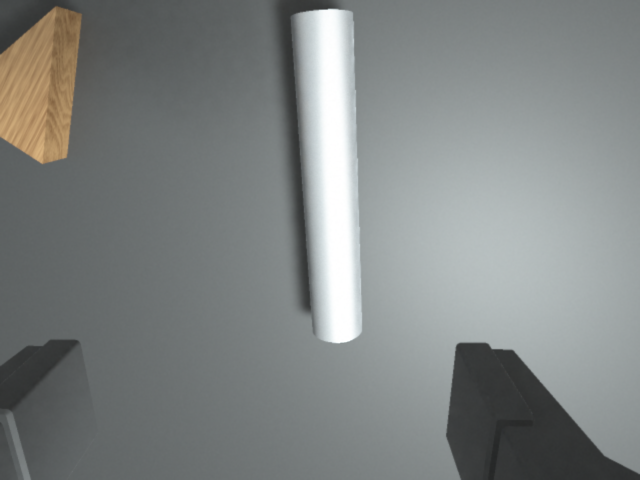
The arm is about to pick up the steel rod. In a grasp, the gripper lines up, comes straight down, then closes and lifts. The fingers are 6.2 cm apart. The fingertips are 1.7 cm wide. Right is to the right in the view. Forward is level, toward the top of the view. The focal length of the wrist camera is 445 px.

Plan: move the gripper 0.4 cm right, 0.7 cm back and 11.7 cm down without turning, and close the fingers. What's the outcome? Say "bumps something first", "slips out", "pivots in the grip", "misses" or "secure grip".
misses

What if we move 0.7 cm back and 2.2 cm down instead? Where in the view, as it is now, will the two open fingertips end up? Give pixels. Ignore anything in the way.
(144, 351) and (421, 353)

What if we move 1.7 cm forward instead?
(73, 299) and (460, 301)
